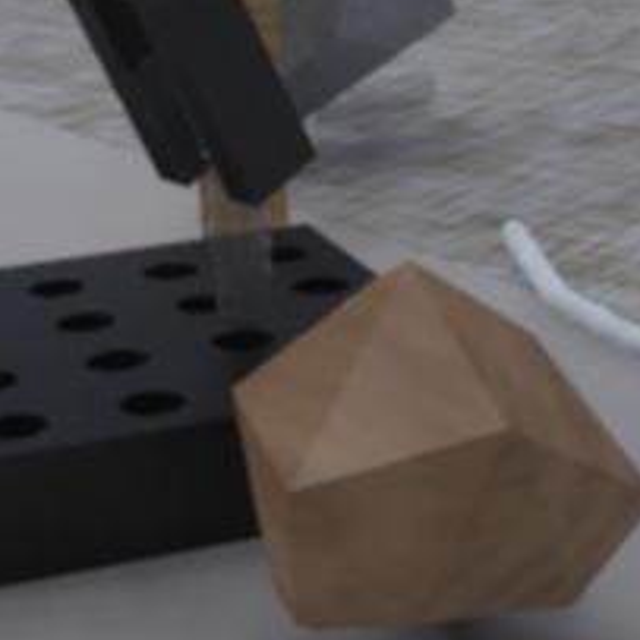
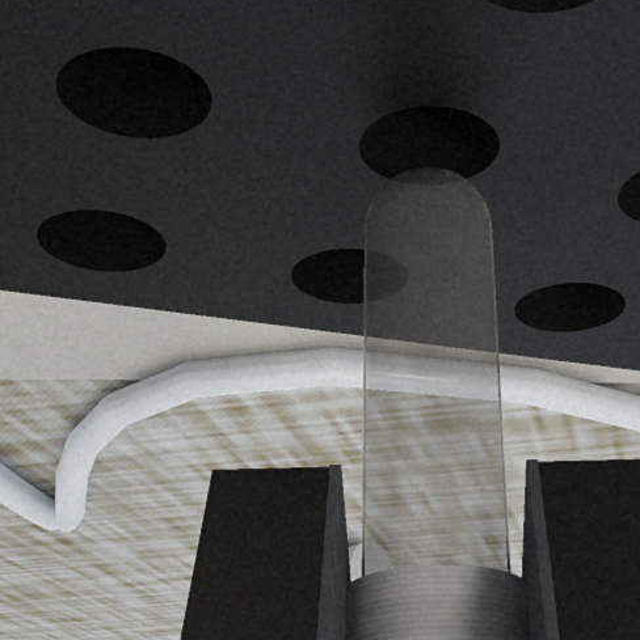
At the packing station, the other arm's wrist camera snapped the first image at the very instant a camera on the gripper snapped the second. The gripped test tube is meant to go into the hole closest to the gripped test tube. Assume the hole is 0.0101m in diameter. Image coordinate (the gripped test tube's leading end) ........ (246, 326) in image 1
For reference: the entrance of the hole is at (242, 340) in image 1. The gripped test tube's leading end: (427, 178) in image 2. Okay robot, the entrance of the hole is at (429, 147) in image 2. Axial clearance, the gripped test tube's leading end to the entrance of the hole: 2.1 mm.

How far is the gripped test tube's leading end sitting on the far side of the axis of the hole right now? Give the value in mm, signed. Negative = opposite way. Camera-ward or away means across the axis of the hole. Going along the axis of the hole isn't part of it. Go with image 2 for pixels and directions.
+1
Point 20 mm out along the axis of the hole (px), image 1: (235, 218)
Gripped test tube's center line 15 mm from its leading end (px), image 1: (240, 235)
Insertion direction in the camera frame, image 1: [0.05, 0.98, 0.21]
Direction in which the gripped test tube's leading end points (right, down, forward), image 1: [0.05, 0.98, 0.21]
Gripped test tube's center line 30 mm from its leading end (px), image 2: (437, 611)
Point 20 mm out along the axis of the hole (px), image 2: (435, 411)
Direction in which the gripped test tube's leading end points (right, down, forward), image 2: [-0.03, -0.86, 0.51]
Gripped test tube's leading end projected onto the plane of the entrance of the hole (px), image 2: (426, 153)
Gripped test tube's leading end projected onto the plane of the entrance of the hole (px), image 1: (246, 339)
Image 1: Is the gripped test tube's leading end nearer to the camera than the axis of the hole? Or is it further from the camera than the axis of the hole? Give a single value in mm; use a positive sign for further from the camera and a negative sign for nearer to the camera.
0
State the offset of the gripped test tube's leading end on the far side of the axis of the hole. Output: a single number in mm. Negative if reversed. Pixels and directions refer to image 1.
0
